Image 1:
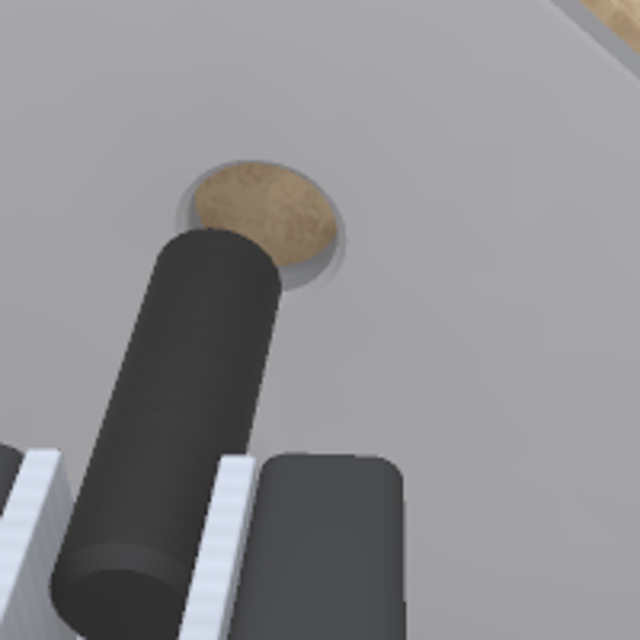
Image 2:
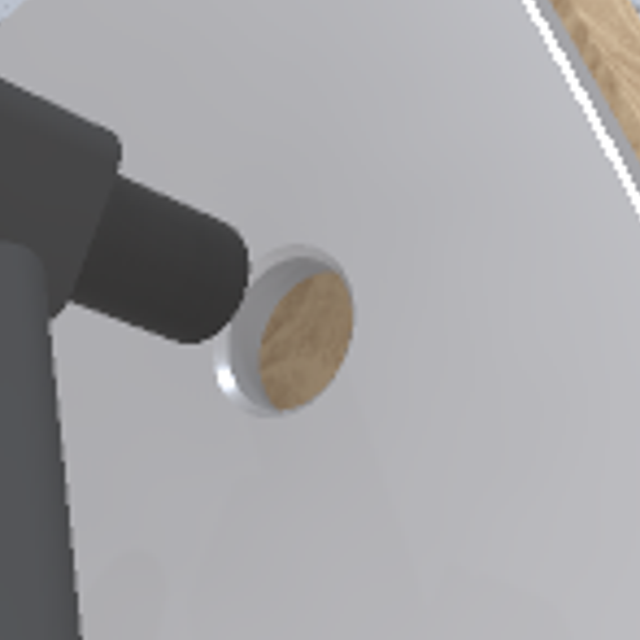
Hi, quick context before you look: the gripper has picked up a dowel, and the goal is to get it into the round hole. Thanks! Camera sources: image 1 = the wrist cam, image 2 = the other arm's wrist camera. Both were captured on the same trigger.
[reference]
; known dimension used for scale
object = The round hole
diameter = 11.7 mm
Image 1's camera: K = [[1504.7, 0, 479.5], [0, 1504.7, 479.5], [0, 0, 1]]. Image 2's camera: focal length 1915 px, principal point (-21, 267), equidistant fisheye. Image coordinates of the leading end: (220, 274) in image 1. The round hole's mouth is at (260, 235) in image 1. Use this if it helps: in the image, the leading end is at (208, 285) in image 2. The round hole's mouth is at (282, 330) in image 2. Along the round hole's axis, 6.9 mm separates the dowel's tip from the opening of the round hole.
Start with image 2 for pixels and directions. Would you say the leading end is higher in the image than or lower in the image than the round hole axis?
Higher

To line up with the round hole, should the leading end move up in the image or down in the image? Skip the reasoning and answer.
Down

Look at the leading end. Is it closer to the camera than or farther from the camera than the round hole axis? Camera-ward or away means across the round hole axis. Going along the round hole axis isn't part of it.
Farther

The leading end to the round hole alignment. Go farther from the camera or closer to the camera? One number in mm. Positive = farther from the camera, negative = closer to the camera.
-2

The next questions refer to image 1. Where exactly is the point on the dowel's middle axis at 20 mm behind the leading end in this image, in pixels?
(170, 455)

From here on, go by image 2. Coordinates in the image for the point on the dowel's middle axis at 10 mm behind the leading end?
(113, 245)

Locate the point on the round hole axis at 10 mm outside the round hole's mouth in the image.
(193, 294)

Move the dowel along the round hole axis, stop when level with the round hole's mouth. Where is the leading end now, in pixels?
(268, 310)

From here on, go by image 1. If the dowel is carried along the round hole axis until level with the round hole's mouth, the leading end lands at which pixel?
(234, 222)
